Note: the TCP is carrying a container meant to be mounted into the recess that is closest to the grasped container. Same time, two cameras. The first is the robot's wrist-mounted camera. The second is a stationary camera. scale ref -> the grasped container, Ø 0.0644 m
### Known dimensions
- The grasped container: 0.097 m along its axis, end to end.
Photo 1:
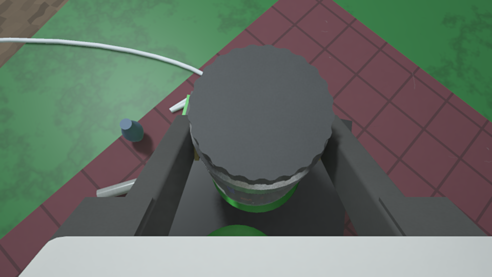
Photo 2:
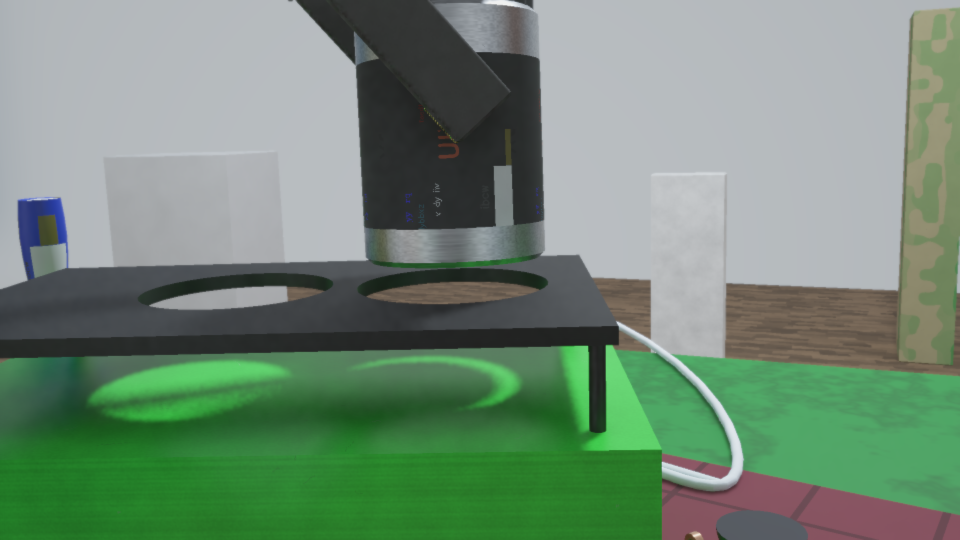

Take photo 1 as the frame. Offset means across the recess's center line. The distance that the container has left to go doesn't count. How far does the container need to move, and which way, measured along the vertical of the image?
1.7 mm toward the bottom

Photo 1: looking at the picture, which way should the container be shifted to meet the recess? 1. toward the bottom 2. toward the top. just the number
1

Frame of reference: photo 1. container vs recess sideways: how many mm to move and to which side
2.0 mm, right

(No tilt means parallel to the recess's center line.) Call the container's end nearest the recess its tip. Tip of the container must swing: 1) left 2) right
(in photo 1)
1

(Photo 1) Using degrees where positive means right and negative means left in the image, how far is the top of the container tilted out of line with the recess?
-3°

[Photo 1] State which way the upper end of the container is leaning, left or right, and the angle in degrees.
Left, 3 degrees
